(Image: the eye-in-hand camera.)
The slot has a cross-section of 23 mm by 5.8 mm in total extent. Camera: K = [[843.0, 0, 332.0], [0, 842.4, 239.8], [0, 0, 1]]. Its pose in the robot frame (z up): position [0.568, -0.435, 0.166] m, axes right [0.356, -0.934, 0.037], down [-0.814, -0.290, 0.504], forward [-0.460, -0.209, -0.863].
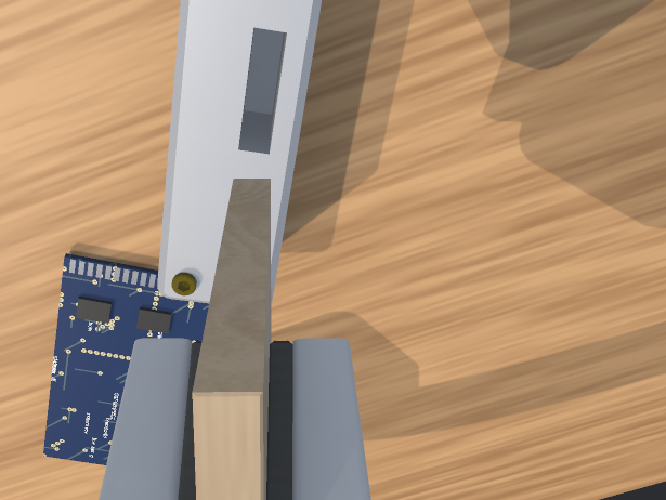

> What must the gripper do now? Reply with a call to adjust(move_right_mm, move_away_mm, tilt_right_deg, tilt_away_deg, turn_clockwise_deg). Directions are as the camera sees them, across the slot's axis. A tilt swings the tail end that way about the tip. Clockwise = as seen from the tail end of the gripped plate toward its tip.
adjust(-1.0, -0.2, 0, 11, 8)

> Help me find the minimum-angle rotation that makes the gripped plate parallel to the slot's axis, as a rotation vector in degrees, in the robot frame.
[3, -10, 0]

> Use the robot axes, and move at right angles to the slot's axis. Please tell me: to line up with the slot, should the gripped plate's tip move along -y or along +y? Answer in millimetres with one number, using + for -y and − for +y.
-1.0

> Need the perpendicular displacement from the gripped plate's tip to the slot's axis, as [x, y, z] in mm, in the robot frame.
[-0.1, 1.0, 0.0]
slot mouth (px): [261, 93]
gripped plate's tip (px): [253, 265]
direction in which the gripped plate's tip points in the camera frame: [-0.06, -0.34, 0.94]
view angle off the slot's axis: 21°
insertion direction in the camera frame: [-0.04, -0.50, 0.86]
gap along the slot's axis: 57.2 mm
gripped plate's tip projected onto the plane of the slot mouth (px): [267, 94]
